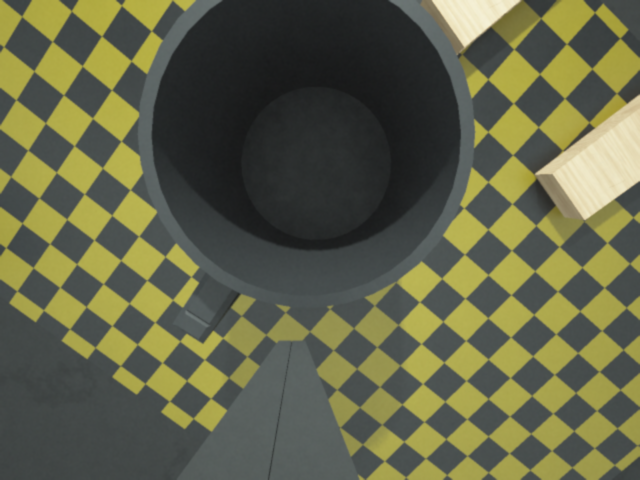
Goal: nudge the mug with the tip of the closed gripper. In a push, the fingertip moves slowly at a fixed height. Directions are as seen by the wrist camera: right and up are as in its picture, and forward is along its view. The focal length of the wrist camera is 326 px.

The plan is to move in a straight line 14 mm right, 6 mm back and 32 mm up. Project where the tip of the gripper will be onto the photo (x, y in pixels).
[341, 258]

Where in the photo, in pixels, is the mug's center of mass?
[305, 173]

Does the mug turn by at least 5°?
Yes
